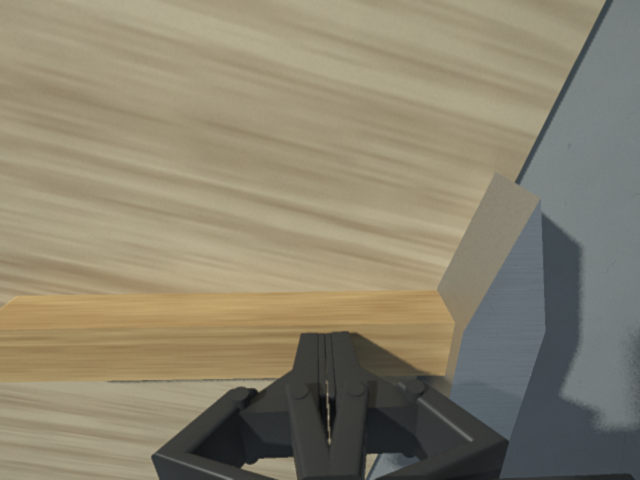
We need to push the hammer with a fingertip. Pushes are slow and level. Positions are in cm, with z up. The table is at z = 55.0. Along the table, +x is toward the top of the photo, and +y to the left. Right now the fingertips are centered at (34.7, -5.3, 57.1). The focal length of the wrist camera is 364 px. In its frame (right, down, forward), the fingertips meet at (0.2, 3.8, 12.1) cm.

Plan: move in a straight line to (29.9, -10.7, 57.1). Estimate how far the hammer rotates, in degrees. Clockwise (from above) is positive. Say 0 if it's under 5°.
-21

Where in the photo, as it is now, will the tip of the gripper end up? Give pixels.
(462, 446)

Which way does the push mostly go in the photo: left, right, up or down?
right
